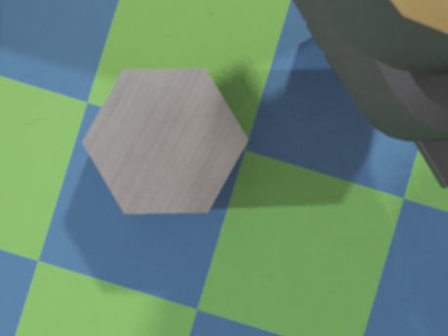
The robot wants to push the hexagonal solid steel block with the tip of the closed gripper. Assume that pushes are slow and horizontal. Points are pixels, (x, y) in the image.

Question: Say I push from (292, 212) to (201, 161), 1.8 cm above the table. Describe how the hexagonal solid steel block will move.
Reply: It slides along with almost no turn.
